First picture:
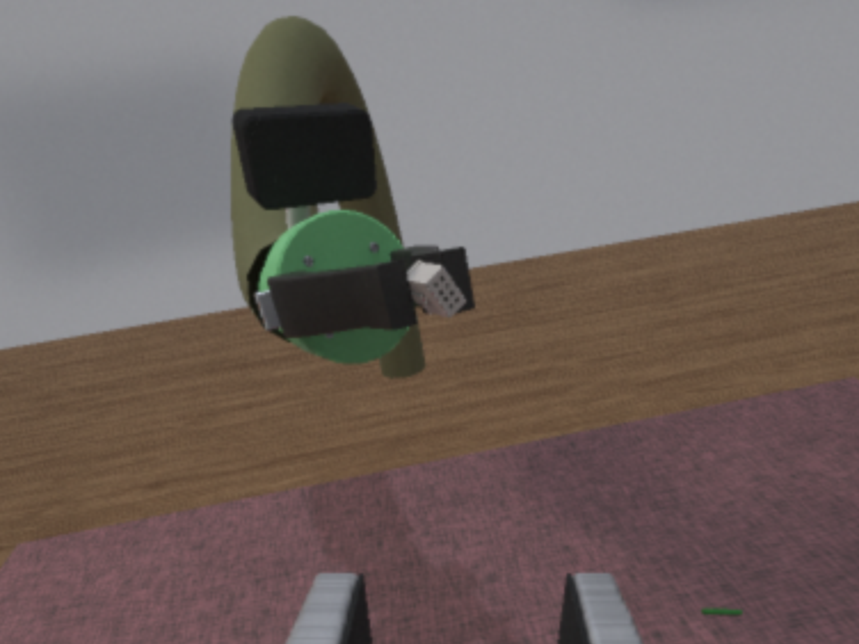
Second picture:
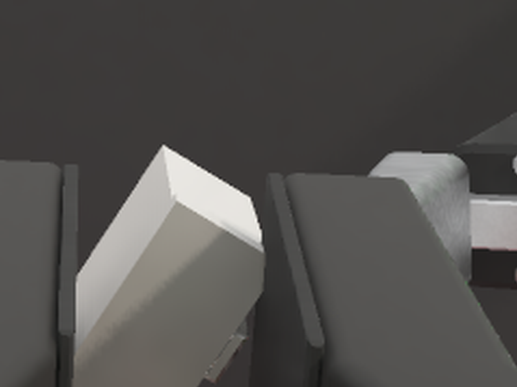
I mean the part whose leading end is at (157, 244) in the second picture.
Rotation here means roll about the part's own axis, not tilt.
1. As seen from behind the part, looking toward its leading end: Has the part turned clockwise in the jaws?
yes
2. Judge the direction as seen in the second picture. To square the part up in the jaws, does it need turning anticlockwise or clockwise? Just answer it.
anticlockwise
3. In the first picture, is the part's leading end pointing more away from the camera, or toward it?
toward
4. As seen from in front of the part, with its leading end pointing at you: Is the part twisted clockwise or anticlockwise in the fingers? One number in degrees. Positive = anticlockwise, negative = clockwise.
29.3
